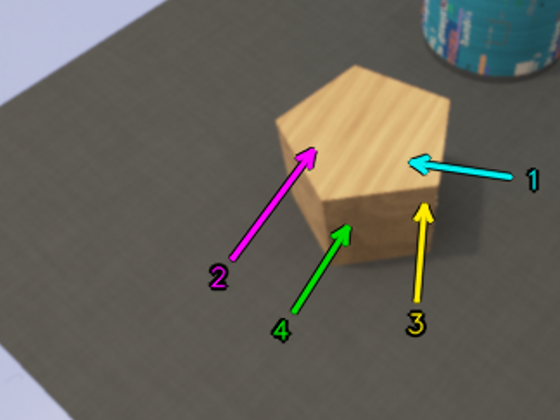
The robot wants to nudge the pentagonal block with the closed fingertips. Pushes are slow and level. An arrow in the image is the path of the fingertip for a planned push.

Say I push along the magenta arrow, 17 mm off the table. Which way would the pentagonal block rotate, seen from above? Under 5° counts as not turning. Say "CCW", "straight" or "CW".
CW
